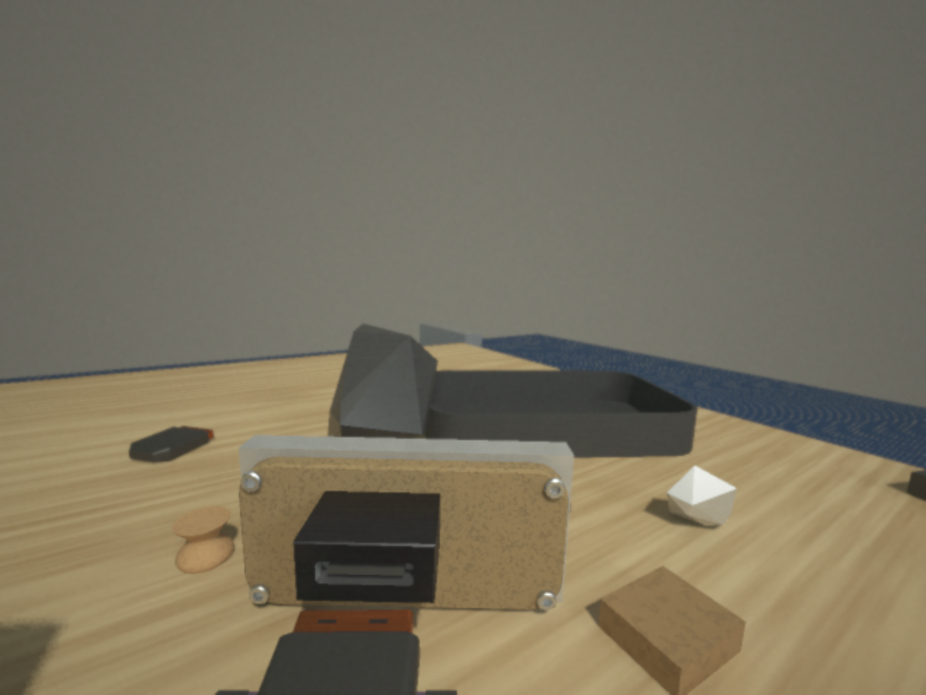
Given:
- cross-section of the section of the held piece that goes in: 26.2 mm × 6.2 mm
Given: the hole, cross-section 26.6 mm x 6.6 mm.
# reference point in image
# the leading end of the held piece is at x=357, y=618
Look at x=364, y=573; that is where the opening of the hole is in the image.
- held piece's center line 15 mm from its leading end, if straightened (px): x=338, y=680
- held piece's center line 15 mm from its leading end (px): x=340, y=691
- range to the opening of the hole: 13.0 cm
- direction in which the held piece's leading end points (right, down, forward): [-0.01, -0.36, 0.93]
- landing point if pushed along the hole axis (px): x=371, y=572

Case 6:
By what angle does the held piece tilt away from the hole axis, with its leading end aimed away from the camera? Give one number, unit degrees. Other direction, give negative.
-10

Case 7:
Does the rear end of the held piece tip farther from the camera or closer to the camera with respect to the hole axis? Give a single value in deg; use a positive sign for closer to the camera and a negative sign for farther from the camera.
-10
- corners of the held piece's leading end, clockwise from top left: x=298, y=609, x=412, y=608, x=413, y=627, x=302, y=628

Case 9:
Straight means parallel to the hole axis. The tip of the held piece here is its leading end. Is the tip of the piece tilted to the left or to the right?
The tip is tilted to the left.
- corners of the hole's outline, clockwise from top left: x=314, y=561, x=413, y=564, x=413, y=585, x=315, y=583
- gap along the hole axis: 15.2 mm
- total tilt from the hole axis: 11°
